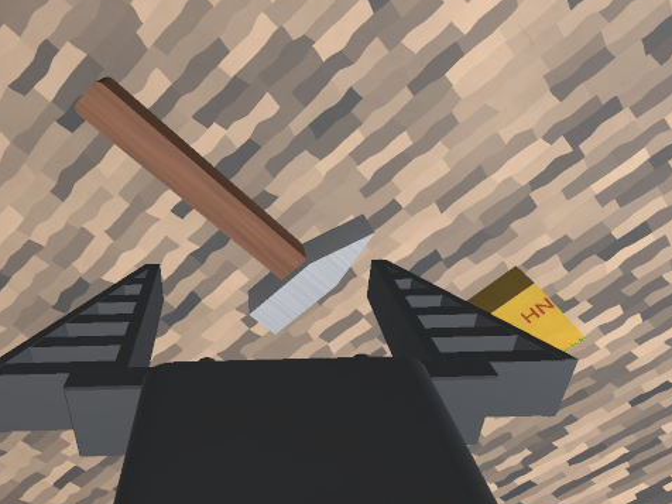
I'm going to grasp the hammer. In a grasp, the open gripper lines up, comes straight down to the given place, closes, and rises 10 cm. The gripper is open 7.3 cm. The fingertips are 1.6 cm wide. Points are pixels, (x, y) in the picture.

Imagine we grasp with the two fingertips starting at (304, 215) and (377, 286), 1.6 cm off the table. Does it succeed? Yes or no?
Yes
